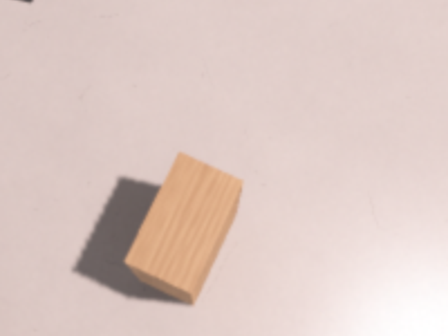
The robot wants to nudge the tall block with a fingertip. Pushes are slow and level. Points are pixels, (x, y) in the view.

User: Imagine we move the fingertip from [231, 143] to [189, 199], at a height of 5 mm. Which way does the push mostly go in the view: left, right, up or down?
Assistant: down

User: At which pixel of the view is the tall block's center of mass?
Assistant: [187, 235]

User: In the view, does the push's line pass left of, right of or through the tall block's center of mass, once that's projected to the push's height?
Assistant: Left of it

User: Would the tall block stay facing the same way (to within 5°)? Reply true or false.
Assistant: false
